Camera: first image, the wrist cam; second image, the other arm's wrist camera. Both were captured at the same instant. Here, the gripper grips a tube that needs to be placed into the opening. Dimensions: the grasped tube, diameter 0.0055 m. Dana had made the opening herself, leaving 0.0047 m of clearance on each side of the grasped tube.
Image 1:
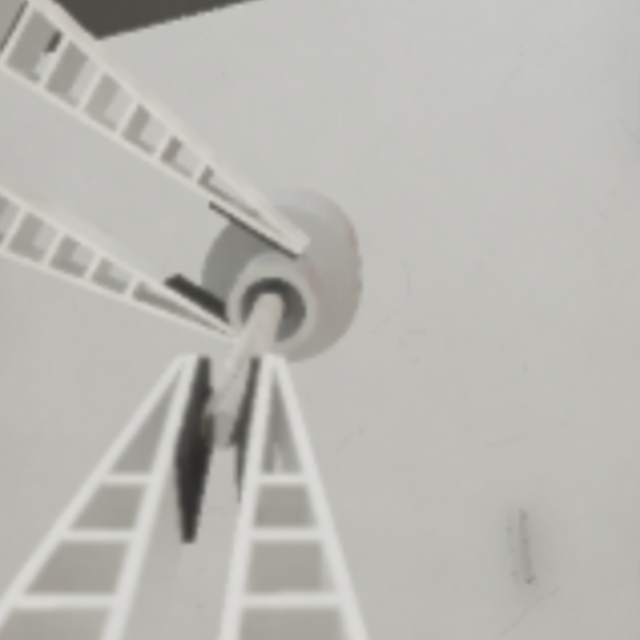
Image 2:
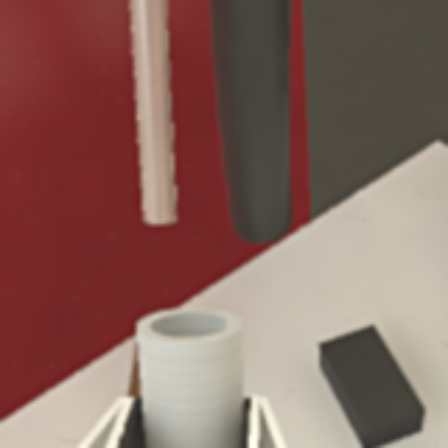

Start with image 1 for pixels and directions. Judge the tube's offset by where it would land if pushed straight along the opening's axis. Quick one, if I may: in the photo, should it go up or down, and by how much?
Down, 4.3 mm
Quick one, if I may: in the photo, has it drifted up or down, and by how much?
Up, 4.3 mm
